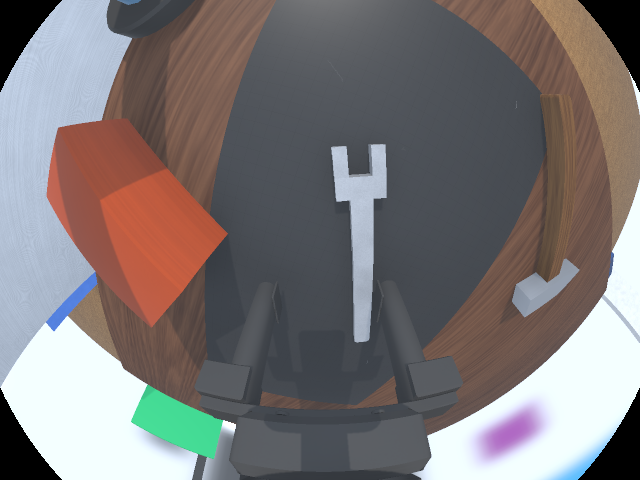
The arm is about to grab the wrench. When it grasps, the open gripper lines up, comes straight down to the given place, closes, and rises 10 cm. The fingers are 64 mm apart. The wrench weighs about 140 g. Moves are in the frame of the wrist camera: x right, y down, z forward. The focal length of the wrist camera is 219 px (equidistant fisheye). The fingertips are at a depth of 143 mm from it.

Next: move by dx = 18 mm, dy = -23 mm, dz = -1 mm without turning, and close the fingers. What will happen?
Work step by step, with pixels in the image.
Open fingertips: (306, 261) and (401, 259)
Their height above the table: 4 mm
Way in: clear.
The fingers overlap it by 3 mm from their tips.
Width at the pads: 14 mm
Once gripped, the pads press on it head-on.
Weight: about 140 g
Center of mass: (362, 258), 1 mm horizontally from the middle of where it's gripped
The pads can hold that.
Answer: It's held firmly, and lifts cleanly.
